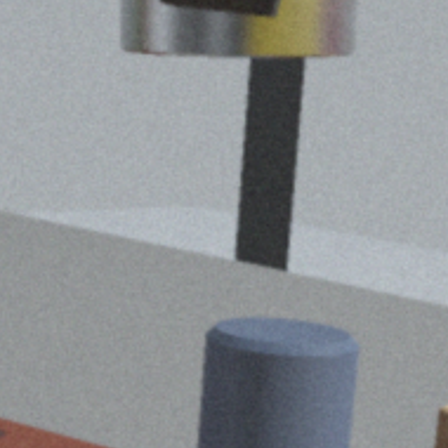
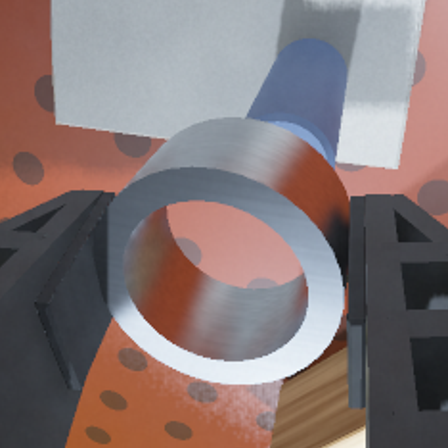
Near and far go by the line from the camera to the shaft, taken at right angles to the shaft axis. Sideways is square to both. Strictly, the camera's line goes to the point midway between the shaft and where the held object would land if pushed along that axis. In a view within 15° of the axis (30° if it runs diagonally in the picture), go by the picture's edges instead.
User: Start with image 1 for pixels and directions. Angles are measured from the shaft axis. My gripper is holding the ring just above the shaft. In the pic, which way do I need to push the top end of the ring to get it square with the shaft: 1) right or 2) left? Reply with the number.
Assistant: 1

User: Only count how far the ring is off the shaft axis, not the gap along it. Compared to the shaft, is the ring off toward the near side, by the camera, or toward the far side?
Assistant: Toward the far side, 1 mm.

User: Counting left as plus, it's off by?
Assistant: 7 mm

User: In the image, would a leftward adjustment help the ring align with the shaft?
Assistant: No

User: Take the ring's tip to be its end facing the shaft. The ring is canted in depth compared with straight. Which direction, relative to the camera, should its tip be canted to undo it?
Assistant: Toward the camera
